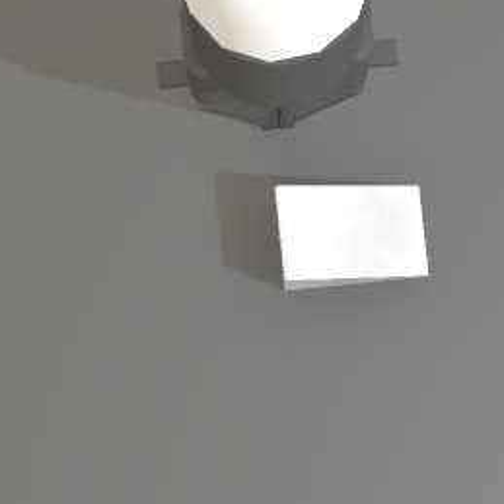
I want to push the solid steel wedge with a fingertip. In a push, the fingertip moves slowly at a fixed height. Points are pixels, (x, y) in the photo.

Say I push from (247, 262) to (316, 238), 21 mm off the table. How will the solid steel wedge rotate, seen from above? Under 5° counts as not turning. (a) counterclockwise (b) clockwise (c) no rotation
c
